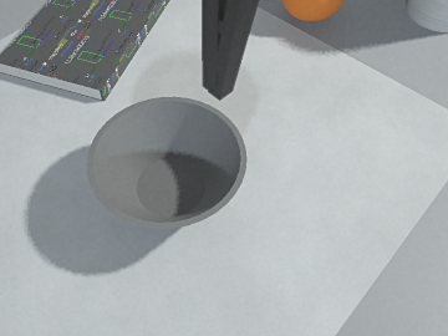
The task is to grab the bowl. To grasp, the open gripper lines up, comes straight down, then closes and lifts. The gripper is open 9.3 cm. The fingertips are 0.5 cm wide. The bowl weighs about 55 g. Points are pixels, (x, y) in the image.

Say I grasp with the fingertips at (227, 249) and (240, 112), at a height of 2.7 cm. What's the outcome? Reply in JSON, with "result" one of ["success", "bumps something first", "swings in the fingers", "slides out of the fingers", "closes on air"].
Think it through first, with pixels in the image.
Way in: clear.
The fingers overlap it by 1.0 cm from their tips.
They meet a corner or a slope.
That's too steep for friction to hold.
Answer: {"result": "slides out of the fingers"}
